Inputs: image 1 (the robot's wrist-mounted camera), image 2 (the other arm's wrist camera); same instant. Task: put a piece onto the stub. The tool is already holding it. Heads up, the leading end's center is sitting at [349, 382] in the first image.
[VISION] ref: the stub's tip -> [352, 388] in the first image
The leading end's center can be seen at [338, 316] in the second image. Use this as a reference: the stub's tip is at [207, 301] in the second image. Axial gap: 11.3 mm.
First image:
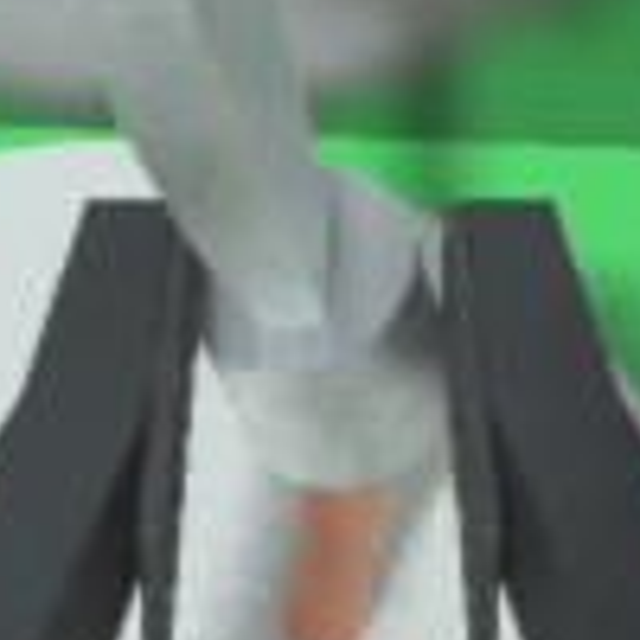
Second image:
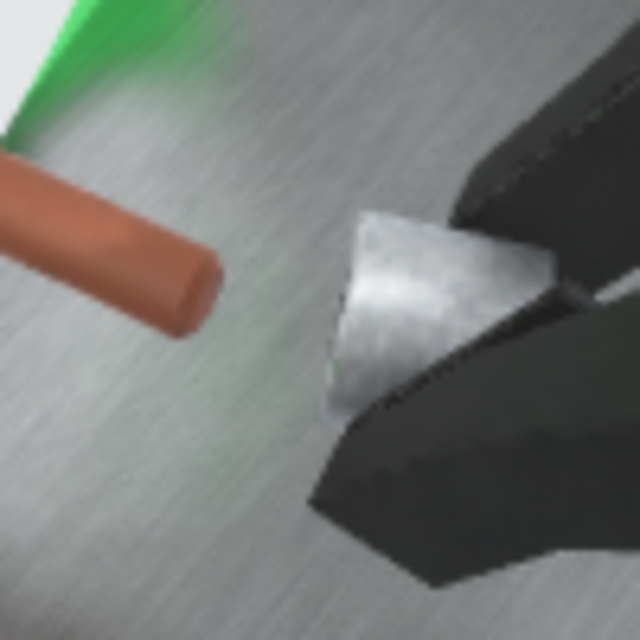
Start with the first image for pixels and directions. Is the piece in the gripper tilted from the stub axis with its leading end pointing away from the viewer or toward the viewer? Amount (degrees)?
2° toward
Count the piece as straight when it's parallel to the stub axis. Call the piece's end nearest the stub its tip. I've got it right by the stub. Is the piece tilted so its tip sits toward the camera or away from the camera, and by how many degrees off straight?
Tip toward the camera, 2°
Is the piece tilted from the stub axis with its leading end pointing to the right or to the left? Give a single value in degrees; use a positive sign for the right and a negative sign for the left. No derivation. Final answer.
+18
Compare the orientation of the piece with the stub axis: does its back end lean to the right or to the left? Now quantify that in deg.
18° left
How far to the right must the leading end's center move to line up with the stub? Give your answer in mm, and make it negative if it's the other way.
+0.3
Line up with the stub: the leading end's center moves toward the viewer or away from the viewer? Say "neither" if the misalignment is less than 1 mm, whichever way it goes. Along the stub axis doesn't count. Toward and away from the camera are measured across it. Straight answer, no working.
Away
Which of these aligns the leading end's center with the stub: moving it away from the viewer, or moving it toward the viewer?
Away
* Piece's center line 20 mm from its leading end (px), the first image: [281, 227]
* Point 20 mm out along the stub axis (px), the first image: [369, 259]
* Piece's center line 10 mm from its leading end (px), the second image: [461, 343]
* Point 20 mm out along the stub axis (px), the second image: [424, 406]
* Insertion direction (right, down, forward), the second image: [-0.87, -0.40, 0.28]
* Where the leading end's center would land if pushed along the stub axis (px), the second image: [214, 257]
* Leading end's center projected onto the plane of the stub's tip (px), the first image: [340, 451]
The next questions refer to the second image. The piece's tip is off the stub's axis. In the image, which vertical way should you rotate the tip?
Up
